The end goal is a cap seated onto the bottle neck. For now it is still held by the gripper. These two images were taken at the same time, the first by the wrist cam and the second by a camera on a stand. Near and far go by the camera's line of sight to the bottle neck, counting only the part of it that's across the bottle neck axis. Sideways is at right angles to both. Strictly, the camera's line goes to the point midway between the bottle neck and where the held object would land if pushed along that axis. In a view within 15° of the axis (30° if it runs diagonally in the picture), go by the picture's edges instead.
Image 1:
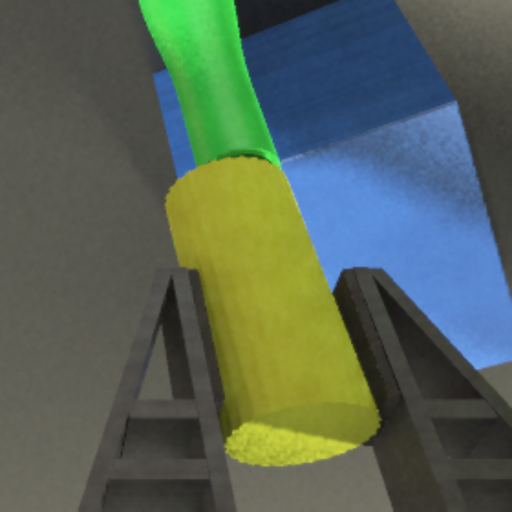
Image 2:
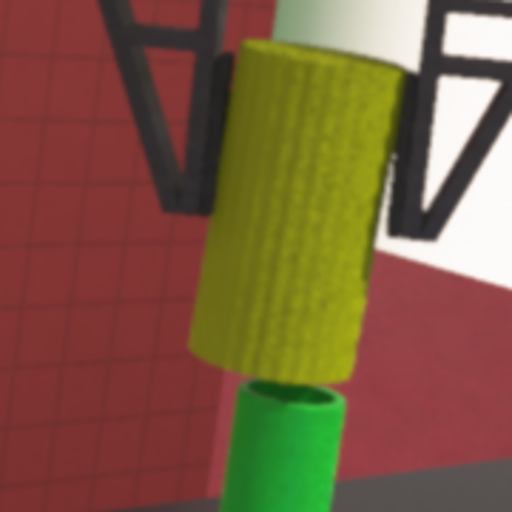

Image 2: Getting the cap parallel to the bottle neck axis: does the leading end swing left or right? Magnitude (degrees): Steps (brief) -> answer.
Leading end at (269, 358)
30 mm back along its center line: (323, 62)
If it were straight, that would be at (313, 60)
The difference has a component of 9.9 px right
At about 10.46 px/mm, that's 9.9 / 10.46 = 0.9 mm
Its back end leans asin(0.9 / 30) = 2° that way, so its leading end points left
Final answer: Right, 2 degrees

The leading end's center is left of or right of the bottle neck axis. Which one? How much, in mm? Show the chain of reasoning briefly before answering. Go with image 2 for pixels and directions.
Leading end at (269, 358), bottle neck at (291, 392)
Gap along the axis ≈ 3.1 mm
Pushed straight on, it lands at (265, 388)
Its miss has a component of 27.0 px left
Scale that way ≈ 10.12 px/mm
Offset = 27.0 / 10.12 = 2.7 mm
Final answer: Left, 2.7 mm
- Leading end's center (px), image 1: (226, 195)
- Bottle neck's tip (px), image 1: (240, 175)
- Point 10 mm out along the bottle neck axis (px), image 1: (260, 237)
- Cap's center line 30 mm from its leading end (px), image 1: (299, 428)
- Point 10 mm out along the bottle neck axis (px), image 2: (306, 295)
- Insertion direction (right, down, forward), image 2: [-0.11, 0.98, 0.19]
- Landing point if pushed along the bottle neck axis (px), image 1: (220, 177)
